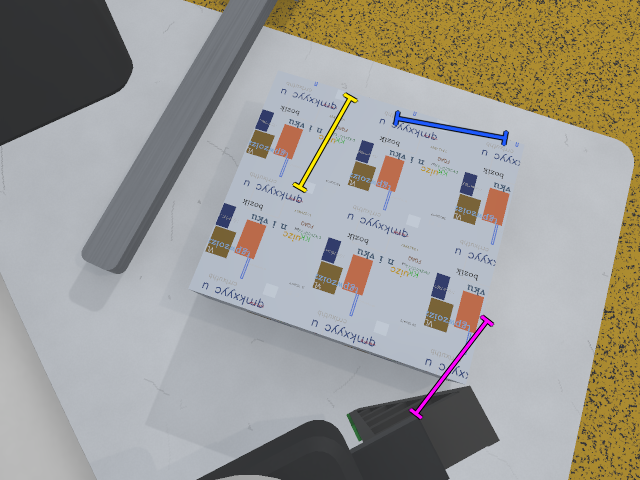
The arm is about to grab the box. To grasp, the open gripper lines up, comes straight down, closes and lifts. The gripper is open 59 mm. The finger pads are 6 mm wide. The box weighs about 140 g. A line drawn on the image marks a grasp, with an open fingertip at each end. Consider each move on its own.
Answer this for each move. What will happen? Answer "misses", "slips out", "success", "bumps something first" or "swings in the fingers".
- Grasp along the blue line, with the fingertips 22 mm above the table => bumps something first
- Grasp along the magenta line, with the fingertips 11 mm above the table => slips out
